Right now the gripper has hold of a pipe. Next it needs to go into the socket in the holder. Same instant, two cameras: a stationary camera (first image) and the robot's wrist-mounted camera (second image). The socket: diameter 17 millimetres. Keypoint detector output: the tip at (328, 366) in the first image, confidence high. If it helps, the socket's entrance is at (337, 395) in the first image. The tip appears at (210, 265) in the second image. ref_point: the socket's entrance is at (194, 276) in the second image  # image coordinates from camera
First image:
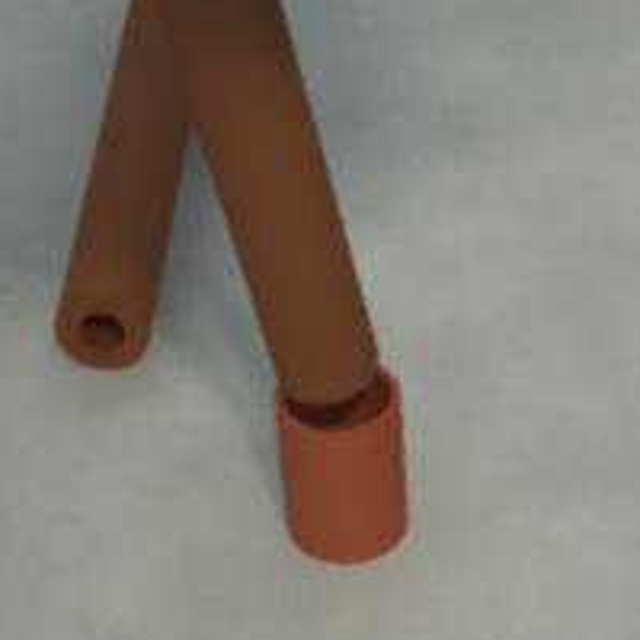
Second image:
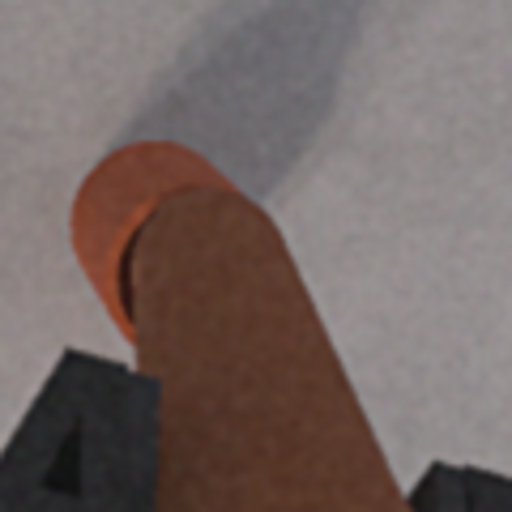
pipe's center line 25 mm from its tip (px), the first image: (291, 243)

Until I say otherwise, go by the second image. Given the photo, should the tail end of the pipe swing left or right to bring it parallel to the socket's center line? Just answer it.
right

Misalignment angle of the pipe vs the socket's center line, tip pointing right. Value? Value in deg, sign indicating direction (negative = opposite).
+9

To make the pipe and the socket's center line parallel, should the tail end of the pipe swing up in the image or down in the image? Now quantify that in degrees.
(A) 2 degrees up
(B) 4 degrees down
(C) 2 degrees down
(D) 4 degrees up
B

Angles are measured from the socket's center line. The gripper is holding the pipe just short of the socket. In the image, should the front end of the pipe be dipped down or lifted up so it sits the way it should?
up
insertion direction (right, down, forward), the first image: [0.02, 0.66, 0.76]
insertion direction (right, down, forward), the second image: [-0.22, -0.10, 0.97]

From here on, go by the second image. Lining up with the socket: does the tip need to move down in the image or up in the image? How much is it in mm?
down, 2.1 mm
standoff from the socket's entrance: 4.1 mm
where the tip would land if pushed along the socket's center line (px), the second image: (203, 256)
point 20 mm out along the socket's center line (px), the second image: (233, 325)
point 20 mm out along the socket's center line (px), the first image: (328, 289)
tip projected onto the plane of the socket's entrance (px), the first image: (330, 387)

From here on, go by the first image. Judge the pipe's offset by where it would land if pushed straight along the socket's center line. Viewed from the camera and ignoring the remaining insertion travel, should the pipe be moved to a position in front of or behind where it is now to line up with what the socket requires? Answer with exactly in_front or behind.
in_front

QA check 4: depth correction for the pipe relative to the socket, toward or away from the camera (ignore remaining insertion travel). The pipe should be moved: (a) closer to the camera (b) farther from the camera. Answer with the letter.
a

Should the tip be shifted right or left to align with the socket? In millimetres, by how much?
right, 1.0 mm

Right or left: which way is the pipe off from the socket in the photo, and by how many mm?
Left, 1.0 mm
